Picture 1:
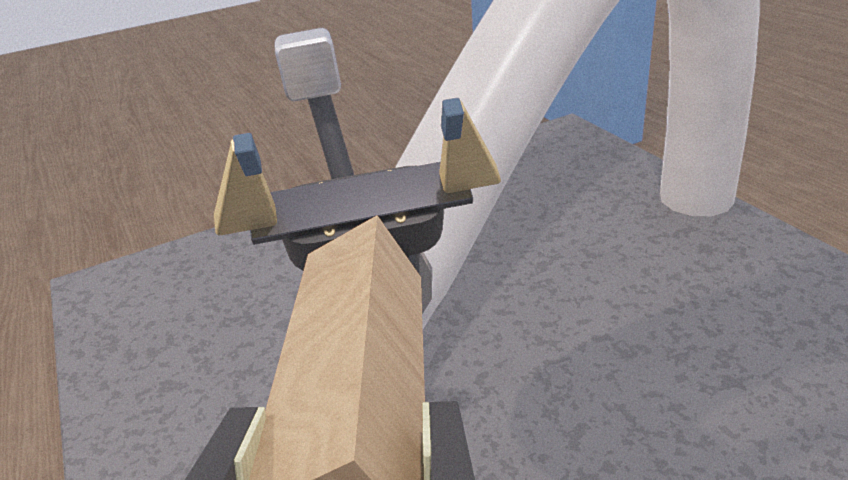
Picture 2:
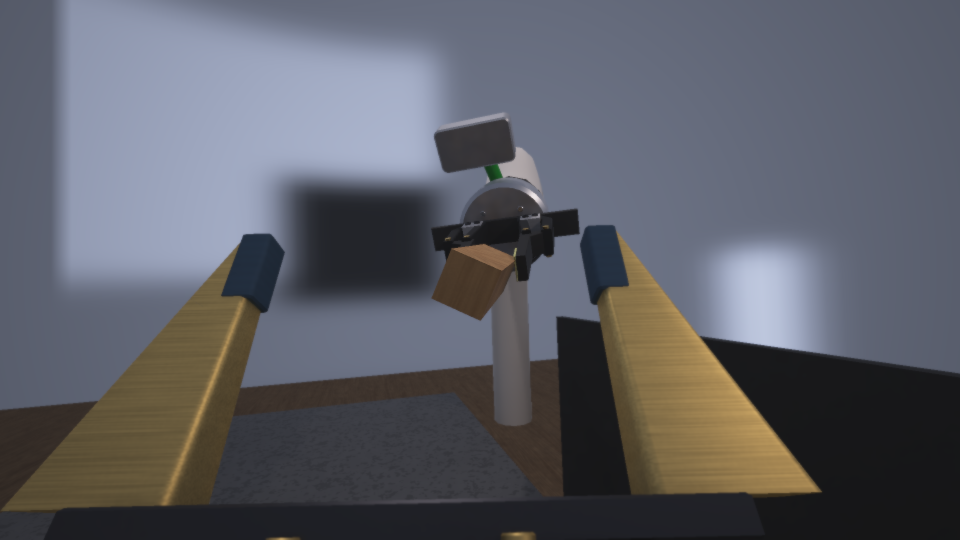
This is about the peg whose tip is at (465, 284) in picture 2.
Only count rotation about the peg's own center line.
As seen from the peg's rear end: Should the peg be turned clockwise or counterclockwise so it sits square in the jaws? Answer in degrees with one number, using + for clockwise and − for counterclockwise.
+30

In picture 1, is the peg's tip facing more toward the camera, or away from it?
away

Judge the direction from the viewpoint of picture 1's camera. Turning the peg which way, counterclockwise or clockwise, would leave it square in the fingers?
clockwise

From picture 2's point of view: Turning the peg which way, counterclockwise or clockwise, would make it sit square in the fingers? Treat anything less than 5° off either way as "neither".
counterclockwise

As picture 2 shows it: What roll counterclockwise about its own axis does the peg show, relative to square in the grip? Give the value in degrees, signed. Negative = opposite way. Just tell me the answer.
-30
